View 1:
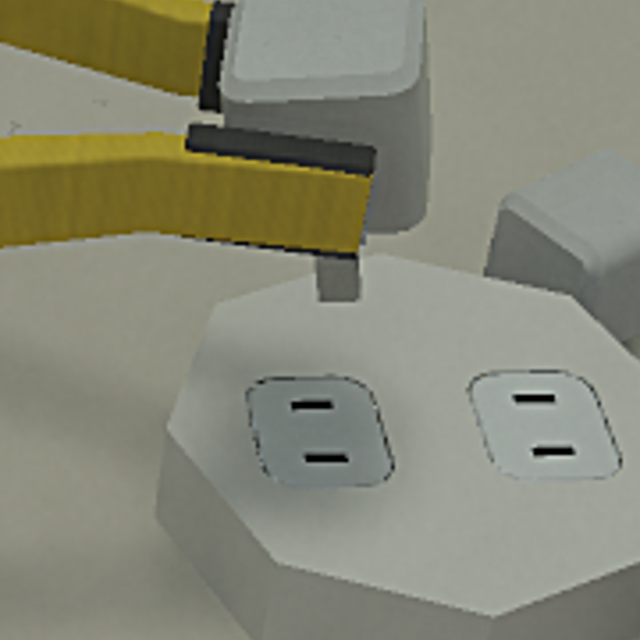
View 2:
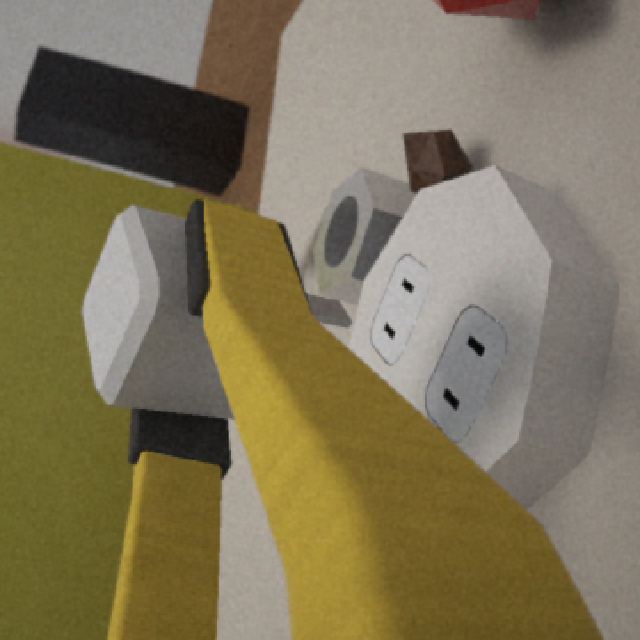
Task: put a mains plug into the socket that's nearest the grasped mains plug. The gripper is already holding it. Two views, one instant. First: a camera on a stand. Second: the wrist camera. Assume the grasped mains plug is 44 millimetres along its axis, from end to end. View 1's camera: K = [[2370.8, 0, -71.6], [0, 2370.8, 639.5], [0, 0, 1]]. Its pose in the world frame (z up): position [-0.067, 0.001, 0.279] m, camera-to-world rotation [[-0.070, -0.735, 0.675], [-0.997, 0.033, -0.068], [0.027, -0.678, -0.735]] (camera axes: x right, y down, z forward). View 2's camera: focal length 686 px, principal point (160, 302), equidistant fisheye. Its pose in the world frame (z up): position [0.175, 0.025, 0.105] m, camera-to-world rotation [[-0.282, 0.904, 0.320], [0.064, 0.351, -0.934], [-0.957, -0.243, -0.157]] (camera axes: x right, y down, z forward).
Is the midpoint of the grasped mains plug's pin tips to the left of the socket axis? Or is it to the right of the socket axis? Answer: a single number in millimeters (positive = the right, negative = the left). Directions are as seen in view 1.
-1.1
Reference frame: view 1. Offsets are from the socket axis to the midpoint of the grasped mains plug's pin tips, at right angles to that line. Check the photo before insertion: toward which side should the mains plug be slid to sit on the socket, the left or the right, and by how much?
The right, 1.1 mm
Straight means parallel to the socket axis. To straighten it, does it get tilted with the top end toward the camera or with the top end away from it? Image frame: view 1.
Top away
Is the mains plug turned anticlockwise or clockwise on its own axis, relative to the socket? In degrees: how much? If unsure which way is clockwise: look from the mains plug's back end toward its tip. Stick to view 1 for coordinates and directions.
15° clockwise
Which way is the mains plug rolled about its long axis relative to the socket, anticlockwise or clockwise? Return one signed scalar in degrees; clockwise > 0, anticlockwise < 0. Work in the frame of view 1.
15
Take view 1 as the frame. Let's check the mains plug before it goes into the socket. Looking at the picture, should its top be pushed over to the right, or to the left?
Right
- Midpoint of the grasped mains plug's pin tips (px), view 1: (343, 271)
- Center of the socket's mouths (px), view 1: (318, 431)
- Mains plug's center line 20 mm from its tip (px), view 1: (334, 168)
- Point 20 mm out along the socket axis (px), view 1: (337, 336)
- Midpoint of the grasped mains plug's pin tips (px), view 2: (329, 340)
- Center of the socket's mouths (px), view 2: (463, 372)
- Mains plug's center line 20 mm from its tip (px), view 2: (238, 323)
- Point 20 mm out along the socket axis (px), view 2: (384, 352)
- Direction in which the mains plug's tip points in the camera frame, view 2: [0.91, 0.17, 0.37]
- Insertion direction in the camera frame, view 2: [0.96, 0.24, 0.16]
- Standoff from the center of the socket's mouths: 32.8 mm
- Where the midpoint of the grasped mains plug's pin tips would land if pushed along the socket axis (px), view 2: (465, 375)
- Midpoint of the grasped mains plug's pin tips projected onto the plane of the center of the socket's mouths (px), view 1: (311, 431)
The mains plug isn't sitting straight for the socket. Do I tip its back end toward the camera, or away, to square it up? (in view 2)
Away
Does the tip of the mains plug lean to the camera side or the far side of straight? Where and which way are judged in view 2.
It leans to the far side, by 13°.
